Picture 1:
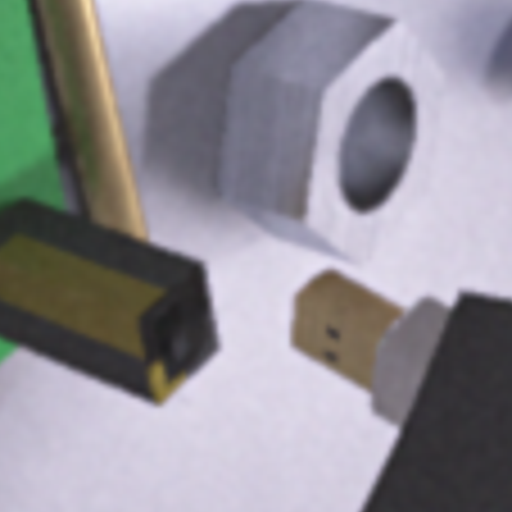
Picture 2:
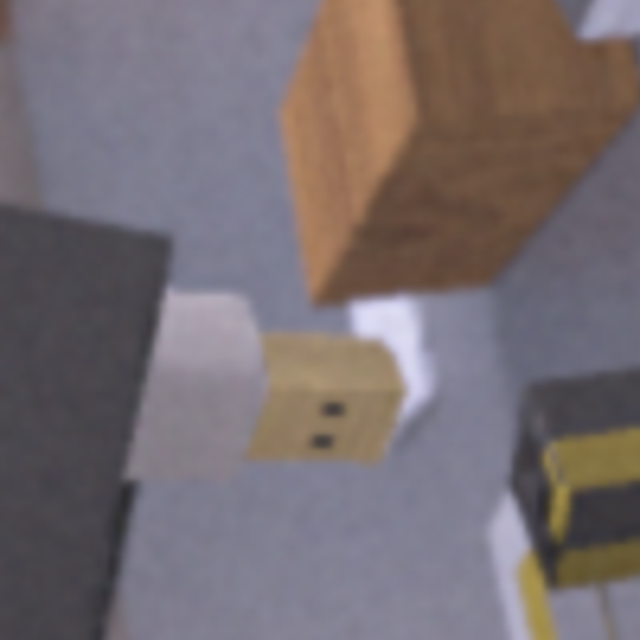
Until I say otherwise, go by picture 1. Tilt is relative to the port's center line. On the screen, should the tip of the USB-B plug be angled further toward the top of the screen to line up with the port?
No
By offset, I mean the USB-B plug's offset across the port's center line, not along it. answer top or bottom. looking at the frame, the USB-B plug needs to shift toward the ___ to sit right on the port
bottom
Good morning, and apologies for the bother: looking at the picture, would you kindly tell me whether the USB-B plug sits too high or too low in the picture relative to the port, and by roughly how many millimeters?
Too high, by 8 mm
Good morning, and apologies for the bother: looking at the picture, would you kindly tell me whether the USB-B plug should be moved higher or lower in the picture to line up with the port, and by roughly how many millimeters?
Lower, by 8 mm
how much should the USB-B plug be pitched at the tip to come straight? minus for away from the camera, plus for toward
-10°
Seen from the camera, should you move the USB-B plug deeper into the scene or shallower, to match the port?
Shallower
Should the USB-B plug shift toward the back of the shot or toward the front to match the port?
Toward the front
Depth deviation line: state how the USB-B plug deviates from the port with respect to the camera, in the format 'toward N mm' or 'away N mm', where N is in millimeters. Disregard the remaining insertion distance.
away 8 mm
